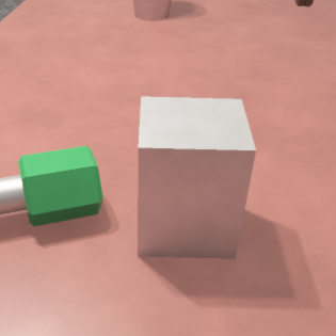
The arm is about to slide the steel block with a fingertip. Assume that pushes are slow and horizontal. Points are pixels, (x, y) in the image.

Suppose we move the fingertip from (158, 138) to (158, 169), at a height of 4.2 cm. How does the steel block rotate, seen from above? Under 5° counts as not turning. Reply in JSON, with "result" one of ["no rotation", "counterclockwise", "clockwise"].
{"result": "counterclockwise"}
